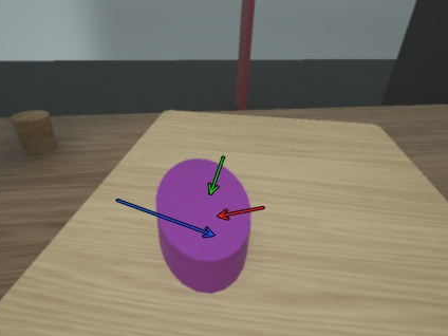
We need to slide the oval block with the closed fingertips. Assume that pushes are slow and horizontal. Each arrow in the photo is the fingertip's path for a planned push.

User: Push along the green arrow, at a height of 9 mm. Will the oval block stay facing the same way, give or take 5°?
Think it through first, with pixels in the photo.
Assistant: The push goes from (223, 157) to (210, 193).
In the photo, it goes mostly down.
The center of mass is at (202, 212). Projected to the push's height, it's at (202, 217).
The push's line passes through the center of mass.
Pushing down, through the center of mass, slides it with almost no turn.
Answer: Yes.
